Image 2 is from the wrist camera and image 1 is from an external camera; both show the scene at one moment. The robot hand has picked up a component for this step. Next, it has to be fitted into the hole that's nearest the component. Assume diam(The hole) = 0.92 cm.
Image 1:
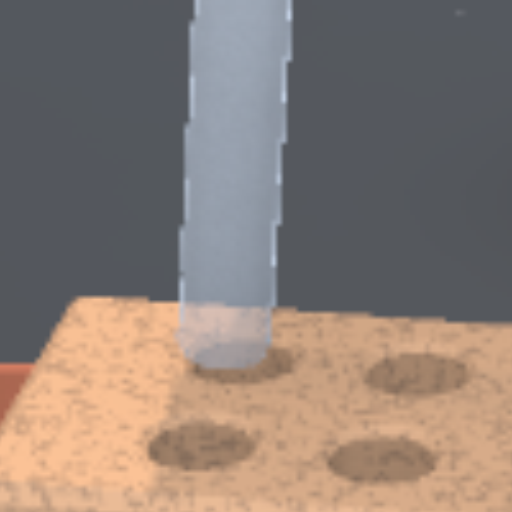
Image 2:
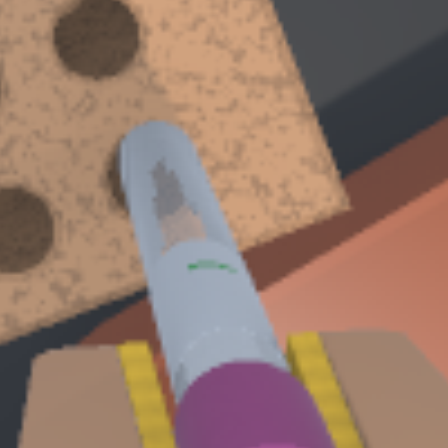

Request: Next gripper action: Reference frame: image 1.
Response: Tilt the component's back end 5° left and 3° farther from the camera, pivoting on its tip. Shift the component 2 mm right and 2 mm farther from the camera. Then push it straight in.
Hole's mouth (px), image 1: [241, 356]
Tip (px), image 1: [223, 348]
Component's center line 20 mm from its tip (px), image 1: [234, 148]
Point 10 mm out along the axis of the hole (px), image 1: [237, 256]
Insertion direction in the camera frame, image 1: [0.02, 0.88, 0.47]
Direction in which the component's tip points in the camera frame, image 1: [-0.07, 0.86, 0.51]
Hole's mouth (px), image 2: [152, 178]
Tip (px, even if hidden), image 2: [156, 158]
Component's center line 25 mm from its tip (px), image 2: [179, 224]
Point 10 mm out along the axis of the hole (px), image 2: [170, 202]
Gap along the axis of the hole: 2 mm
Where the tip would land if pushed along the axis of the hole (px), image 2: [153, 153]
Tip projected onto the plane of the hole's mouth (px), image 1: [224, 367]
